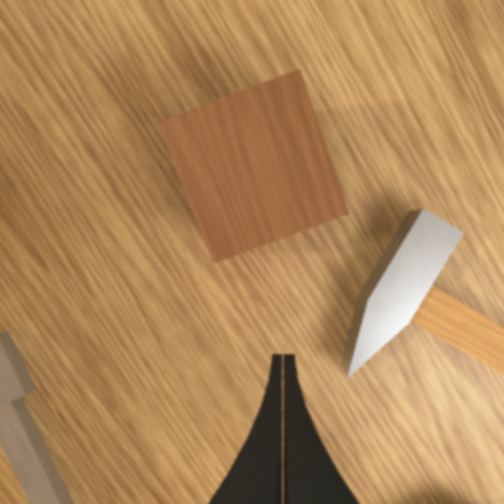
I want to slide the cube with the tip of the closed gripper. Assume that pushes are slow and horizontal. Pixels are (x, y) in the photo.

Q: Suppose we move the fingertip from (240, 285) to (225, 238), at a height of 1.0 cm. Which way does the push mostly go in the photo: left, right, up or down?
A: up

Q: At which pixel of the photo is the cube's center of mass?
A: (259, 178)

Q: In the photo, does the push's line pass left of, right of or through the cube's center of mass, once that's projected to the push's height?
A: Left of it

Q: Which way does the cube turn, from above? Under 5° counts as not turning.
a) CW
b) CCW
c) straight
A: a
